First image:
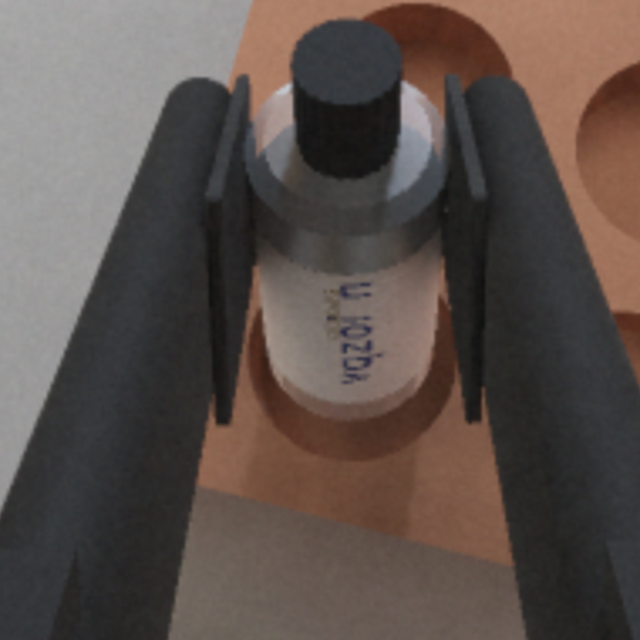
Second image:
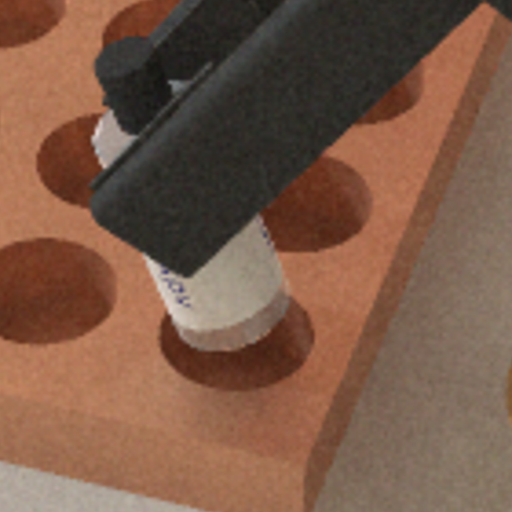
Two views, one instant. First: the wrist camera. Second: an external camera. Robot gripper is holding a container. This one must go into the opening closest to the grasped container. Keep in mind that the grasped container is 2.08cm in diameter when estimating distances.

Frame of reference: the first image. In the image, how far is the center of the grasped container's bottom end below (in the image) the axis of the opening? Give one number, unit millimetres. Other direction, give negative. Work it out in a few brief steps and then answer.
Bottom at (350, 349), opening at (352, 352)
Gap along the axis ≈ 4.5 mm
Pushed straight in, it lands at (352, 353)
Its miss has a component of 1.7 px down in the image
Scale that way ≈ 7.82 px/mm
Offset = 1.7 / 7.82 = 0.2 mm
So: 0.2
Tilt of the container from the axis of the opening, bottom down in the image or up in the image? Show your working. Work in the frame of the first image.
Bottom at (350, 349)
50 mm back along its center line: (347, 110)
If it were straight, that would be at (325, 275)
The difference has a component of 171.6 px up in the image
At about 10.39 px/mm, that's 171.6 / 10.39 = 16.5 mm
Its rear end leans asin(16.5 / 50) = 19° that way, so its bottom points down in the image
So: Down
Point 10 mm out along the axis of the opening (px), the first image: (349, 341)
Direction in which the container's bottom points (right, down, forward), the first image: [-0.01, 0.63, 0.78]
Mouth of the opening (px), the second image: (236, 335)
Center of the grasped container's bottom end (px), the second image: (237, 316)
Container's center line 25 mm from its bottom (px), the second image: (190, 209)
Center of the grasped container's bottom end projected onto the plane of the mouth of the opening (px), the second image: (237, 335)
